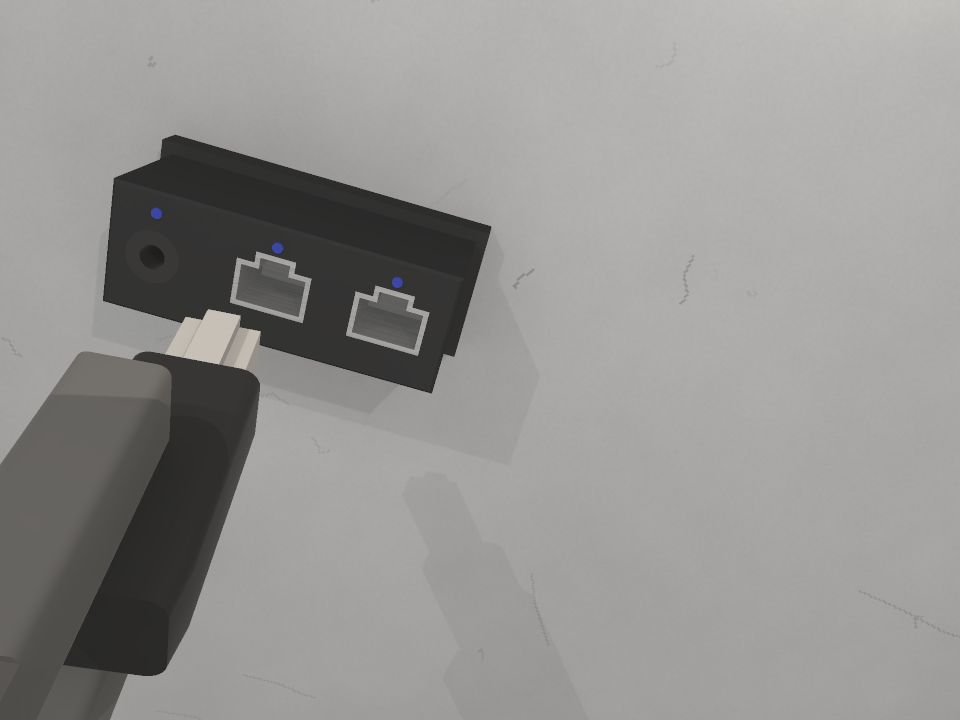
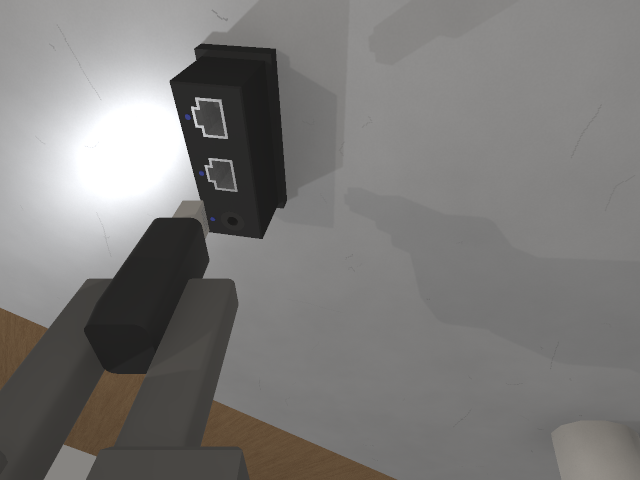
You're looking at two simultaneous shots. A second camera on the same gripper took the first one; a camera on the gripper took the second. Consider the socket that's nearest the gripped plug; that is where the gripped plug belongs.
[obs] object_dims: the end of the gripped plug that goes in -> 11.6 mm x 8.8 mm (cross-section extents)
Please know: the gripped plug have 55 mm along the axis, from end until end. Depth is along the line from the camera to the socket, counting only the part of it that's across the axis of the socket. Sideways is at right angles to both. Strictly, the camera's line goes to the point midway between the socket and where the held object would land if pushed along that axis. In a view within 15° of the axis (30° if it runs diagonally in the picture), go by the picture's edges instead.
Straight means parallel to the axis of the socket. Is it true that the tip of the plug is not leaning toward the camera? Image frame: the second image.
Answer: Yes

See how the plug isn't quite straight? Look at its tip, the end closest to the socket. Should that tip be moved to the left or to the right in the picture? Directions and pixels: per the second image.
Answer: Right

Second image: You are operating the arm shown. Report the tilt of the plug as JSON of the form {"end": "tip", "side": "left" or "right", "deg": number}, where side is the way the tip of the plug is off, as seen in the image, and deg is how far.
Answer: {"end": "tip", "side": "left", "deg": 4}
